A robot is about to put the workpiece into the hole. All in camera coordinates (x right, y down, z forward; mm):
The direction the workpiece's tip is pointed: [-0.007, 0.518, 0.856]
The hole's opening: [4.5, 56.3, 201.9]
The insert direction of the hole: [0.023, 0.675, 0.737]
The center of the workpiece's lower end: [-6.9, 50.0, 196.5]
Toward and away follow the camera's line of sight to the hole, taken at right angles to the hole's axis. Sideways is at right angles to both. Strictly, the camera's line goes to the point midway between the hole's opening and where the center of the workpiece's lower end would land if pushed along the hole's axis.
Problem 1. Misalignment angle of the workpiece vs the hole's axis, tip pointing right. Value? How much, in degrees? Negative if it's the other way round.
-1.0
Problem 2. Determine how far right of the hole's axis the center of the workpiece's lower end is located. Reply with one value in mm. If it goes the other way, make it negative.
-11
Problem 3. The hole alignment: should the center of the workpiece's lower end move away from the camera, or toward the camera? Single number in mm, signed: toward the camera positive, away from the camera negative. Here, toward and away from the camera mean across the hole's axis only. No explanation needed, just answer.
2
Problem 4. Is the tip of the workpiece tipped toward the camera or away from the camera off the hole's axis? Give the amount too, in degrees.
Away, 11.4 degrees
